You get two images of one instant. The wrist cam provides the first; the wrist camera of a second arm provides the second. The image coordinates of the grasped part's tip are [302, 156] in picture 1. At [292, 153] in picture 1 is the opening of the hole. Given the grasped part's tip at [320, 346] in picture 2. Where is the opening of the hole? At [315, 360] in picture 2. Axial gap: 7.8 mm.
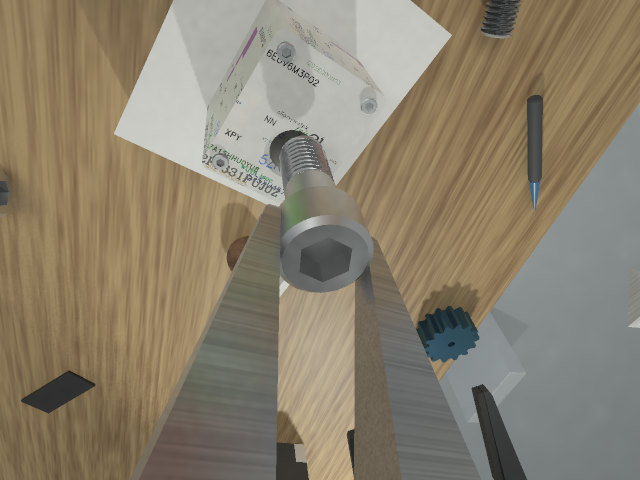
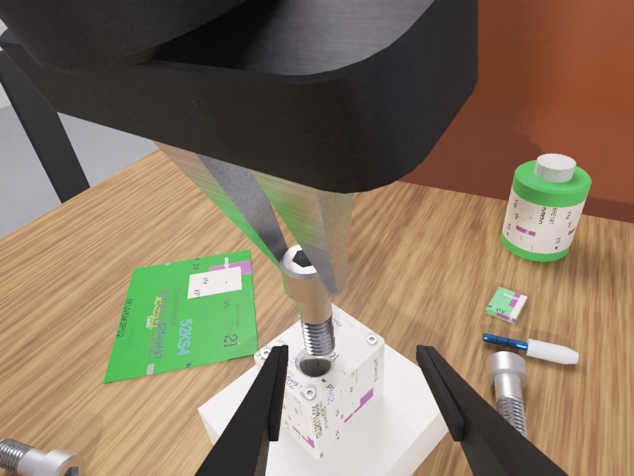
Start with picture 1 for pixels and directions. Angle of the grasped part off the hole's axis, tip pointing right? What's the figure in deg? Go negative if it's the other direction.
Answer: 1
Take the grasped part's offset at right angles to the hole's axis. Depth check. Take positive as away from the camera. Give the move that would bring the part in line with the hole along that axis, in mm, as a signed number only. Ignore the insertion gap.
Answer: +2.5
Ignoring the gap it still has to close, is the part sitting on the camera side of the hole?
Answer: Yes
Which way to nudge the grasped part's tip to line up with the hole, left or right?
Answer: Left
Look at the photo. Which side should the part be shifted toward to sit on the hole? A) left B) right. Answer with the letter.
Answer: A
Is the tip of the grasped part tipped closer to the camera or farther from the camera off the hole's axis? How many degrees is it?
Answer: Farther, 1 degree
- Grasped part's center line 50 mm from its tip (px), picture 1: [322, 245]
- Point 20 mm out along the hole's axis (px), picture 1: [299, 182]
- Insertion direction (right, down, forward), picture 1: [-0.16, -0.62, 0.77]
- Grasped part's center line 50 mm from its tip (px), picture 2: [309, 268]
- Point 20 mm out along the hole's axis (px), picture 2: [311, 334]
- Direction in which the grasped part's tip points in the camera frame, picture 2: [0.10, 0.81, 0.57]
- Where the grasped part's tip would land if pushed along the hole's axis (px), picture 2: [321, 356]
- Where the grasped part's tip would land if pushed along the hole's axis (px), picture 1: [299, 145]
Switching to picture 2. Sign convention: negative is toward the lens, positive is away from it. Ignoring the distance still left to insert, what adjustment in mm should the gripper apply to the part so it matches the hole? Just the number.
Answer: -2.1
